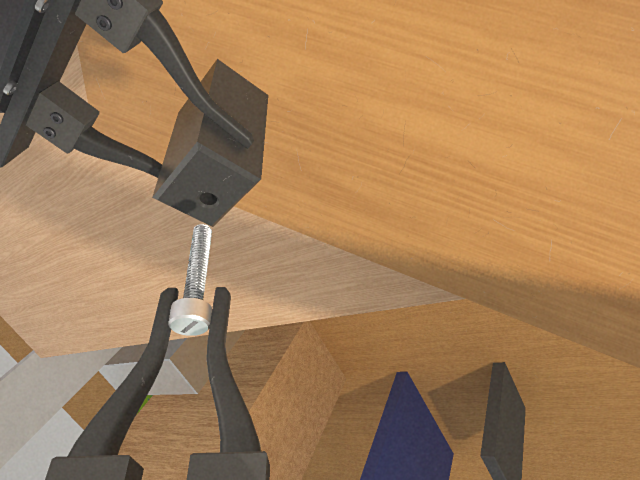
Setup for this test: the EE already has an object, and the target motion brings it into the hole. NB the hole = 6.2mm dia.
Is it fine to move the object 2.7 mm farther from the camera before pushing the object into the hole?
No. Swing the object's back end 2 degrees left, pivoting on its leading end. Then make that move, and guide it straight in.

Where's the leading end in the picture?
[202, 229]

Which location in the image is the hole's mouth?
[207, 200]

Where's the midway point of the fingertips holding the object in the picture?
[197, 290]

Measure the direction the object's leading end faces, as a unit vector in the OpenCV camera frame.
[-0.06, -0.77, 0.63]
